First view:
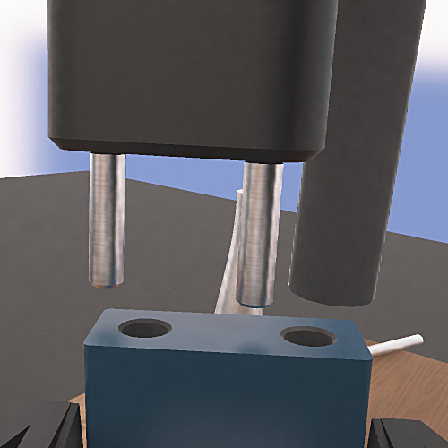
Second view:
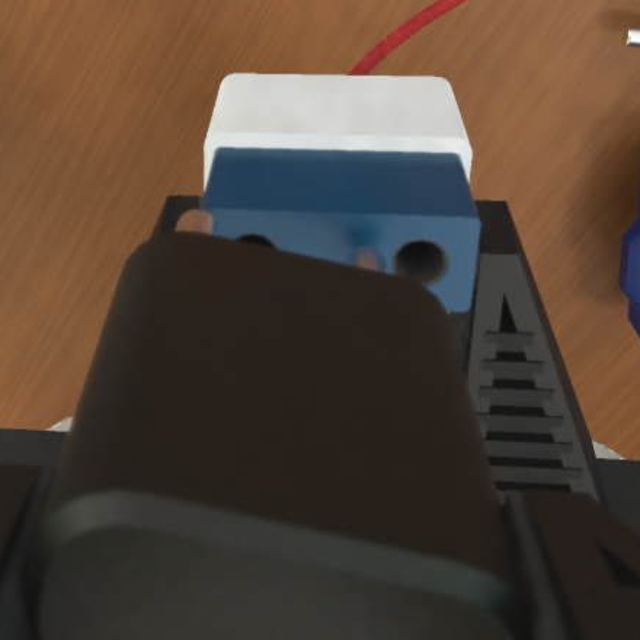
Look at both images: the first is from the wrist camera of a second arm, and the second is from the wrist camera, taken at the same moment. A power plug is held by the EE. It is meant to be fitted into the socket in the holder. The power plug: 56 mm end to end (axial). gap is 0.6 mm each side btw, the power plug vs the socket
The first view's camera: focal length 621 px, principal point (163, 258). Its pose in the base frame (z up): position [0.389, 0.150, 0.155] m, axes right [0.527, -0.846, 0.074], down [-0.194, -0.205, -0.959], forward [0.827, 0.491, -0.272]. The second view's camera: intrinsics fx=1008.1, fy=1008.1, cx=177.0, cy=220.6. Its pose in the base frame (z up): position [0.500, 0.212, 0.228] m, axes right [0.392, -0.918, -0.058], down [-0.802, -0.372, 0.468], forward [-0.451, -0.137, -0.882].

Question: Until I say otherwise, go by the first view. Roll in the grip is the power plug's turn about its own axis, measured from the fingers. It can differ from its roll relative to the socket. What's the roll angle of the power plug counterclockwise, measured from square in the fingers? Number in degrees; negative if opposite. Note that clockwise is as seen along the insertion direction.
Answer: -12
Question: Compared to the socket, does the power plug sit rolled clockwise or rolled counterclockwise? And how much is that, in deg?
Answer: 12° clockwise
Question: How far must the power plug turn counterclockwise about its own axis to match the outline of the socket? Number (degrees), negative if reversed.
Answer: +12
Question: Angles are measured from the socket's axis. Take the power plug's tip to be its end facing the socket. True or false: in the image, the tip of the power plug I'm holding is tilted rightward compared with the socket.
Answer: False
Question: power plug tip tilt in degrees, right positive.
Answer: -2
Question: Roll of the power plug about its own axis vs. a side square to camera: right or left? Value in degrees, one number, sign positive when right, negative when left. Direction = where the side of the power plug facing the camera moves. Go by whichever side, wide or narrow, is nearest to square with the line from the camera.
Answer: -17
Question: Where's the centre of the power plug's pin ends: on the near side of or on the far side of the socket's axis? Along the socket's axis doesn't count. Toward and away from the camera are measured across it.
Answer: Far side
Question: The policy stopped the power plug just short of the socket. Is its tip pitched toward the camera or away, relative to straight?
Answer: Its tip is pitched toward the camera.
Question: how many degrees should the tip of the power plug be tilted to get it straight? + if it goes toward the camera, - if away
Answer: -2°
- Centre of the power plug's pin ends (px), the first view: (176, 294)
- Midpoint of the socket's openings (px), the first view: (225, 331)
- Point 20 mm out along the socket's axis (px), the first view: (231, 159)
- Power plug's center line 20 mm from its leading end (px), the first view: (184, 127)
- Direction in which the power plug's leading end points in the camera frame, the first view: [-0.04, 0.97, 0.22]
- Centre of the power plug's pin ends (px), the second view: (281, 243)
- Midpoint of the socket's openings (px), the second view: (335, 260)
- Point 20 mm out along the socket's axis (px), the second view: (337, 361)
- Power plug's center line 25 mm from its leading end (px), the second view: (278, 368)
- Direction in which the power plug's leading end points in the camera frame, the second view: [0.10, -0.42, 0.90]
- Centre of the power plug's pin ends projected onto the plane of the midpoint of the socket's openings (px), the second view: (282, 230)
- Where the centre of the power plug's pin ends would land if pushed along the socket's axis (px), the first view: (176, 318)
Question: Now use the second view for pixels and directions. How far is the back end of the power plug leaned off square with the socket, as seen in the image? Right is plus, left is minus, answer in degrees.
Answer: 2°
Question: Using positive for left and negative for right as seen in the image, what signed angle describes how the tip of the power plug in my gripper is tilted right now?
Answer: 2°
